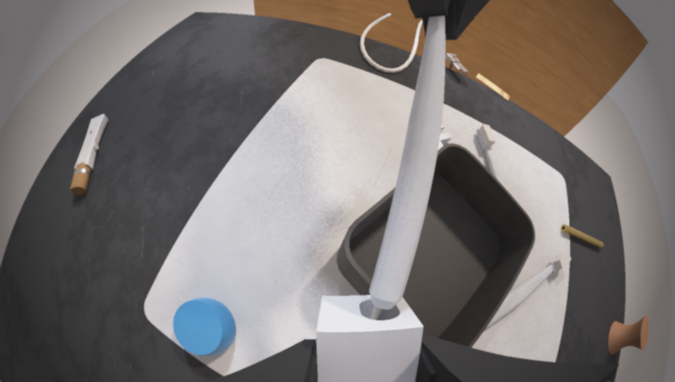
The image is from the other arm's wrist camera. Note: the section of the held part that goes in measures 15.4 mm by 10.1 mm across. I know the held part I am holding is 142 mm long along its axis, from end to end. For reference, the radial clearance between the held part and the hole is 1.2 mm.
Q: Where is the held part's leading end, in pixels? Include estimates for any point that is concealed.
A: (382, 303)

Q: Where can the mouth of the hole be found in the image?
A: (379, 308)

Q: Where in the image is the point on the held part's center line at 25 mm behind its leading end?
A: (404, 226)

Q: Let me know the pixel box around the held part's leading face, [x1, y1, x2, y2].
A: [372, 297, 392, 309]

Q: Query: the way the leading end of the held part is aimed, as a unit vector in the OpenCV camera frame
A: [-0.23, 0.97, -0.01]

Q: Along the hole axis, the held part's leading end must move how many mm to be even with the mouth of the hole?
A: 3 mm

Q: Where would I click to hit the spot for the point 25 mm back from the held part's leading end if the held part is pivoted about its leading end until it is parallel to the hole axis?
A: (384, 224)

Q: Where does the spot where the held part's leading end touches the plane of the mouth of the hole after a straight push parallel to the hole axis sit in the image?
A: (382, 311)

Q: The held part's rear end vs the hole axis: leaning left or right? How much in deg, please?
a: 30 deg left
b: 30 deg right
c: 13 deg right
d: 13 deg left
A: c

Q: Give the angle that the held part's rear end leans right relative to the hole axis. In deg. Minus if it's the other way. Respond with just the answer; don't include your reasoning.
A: 13

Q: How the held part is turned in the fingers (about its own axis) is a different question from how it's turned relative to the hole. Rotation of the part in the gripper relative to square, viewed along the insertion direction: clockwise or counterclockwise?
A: Counterclockwise

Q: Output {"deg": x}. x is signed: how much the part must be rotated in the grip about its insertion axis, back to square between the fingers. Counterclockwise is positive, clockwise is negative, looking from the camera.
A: {"deg": -19}

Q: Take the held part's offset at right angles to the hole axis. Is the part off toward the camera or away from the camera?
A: toward the camera

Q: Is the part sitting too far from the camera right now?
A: No

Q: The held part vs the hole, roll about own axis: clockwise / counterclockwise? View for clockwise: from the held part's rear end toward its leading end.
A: clockwise

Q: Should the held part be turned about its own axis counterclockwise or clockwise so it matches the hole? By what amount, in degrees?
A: counterclockwise, 16 deg
